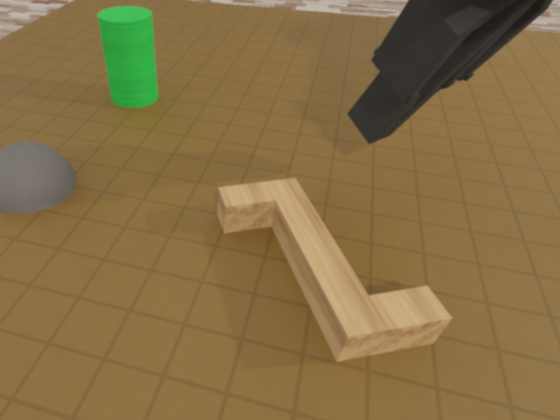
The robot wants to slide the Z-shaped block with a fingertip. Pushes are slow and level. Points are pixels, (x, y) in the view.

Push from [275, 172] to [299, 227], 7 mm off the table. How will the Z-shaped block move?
It slides along with almost no turn.
